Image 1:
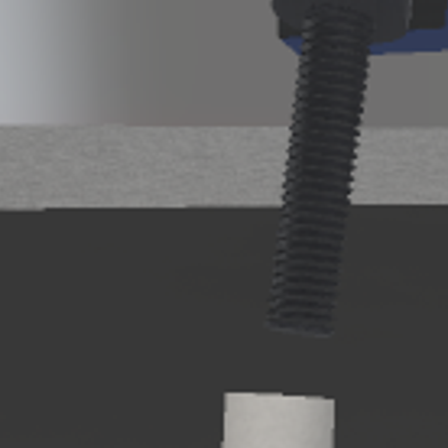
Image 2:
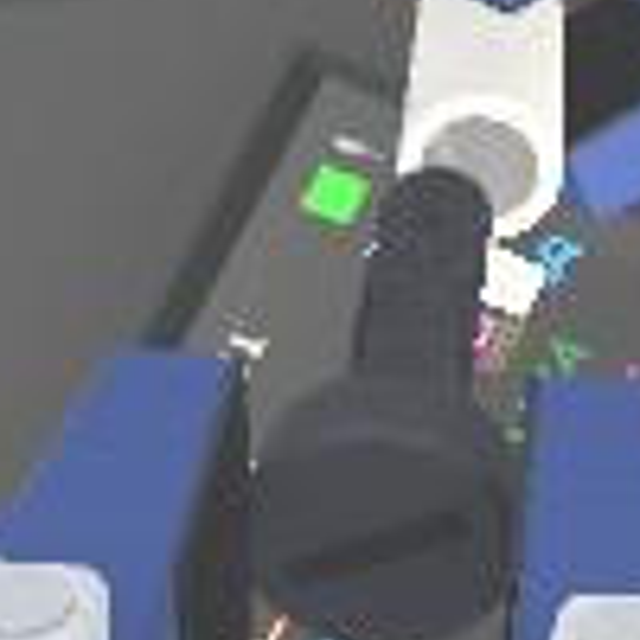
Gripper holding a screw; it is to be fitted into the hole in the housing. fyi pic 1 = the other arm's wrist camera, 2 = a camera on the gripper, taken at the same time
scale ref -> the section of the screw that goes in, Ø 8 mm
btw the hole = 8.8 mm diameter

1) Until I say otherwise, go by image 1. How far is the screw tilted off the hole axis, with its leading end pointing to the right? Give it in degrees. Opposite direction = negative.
-4.1
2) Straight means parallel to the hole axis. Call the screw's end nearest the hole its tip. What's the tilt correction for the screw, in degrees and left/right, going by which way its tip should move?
4.1° right
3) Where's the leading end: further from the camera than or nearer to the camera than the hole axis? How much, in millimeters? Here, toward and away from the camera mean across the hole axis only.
further, 2.2 mm
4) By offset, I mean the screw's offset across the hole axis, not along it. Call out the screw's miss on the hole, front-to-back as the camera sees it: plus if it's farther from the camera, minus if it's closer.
+2.2 mm
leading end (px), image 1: [299, 332]
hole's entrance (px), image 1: [280, 396]
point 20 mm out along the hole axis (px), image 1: [291, 212]
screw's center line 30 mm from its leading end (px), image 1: [334, 62]
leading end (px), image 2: [437, 214]
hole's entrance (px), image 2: [480, 169]
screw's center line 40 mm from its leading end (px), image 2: [379, 540]
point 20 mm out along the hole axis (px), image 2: [469, 318]
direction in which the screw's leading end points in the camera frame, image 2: [-0.03, -0.46, 0.89]
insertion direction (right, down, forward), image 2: [-0.06, -0.52, 0.85]
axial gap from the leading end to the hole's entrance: 7.4 mm
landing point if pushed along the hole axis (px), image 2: [443, 163]
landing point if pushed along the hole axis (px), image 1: [295, 398]
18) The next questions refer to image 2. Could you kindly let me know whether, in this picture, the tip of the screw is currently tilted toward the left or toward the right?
The tip is tilted toward the right.
